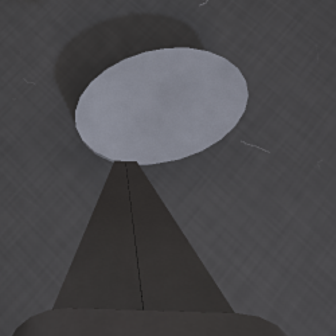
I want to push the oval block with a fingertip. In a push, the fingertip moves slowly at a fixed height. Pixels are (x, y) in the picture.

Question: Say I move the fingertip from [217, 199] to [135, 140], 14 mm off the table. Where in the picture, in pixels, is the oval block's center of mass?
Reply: [157, 108]

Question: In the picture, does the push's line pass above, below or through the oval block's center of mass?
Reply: Below it

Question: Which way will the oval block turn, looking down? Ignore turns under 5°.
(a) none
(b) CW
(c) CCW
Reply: b
